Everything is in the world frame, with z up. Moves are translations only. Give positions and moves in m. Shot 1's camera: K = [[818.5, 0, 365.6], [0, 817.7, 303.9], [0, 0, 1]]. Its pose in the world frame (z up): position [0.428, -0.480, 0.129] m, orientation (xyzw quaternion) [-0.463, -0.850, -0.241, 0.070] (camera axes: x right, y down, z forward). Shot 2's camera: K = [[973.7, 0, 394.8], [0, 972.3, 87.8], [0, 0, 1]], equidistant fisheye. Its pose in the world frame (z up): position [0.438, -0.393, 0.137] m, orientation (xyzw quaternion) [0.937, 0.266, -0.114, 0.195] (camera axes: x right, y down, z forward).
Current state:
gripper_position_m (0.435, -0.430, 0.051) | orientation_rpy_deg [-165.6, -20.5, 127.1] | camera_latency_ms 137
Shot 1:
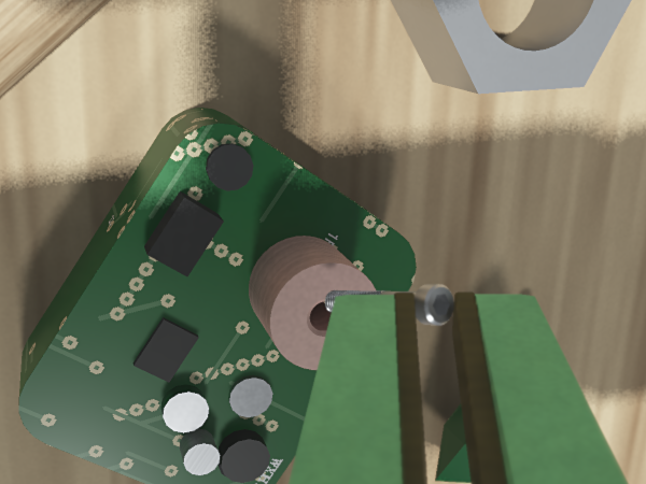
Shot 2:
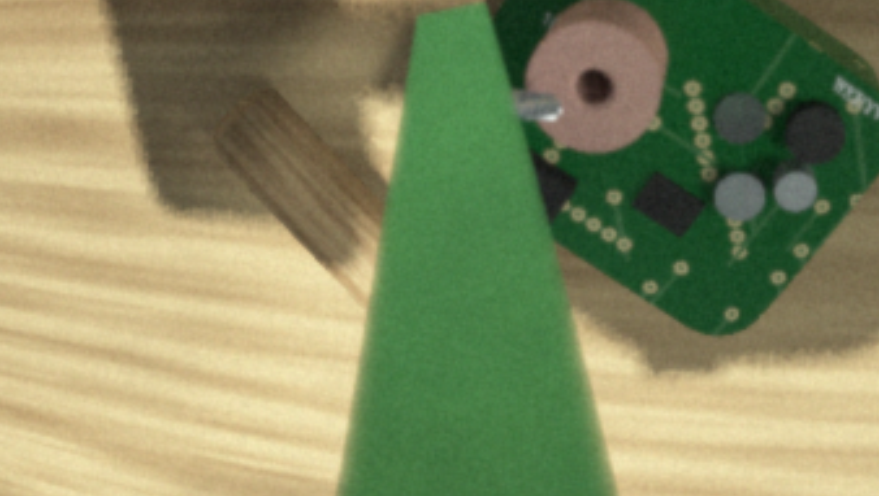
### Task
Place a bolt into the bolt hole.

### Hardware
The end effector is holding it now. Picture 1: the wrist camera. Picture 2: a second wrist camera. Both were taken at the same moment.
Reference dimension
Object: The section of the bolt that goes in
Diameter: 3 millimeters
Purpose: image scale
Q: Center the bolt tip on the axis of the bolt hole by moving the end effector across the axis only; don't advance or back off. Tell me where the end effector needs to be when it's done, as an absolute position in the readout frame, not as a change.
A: (0.438, -0.427, 0.051)
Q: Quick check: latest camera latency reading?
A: 137 ms
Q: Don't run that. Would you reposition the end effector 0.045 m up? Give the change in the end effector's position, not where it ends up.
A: (0.000, 0.000, 0.045)
